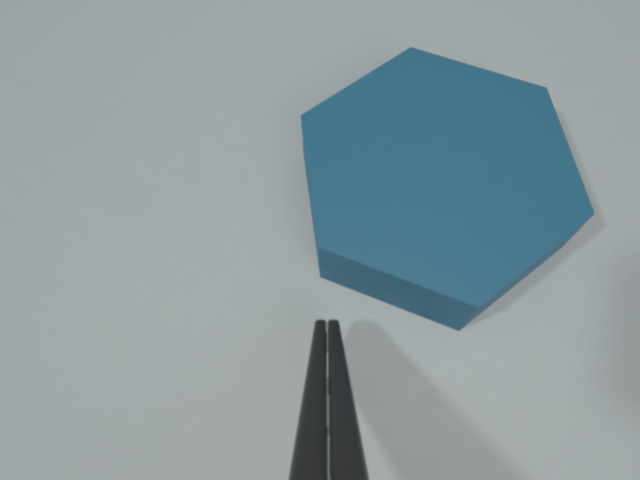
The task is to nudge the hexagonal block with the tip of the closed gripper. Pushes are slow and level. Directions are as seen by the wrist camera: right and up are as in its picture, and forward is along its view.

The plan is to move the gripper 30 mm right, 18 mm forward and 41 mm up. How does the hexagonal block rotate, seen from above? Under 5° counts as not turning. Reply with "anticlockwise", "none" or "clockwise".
none
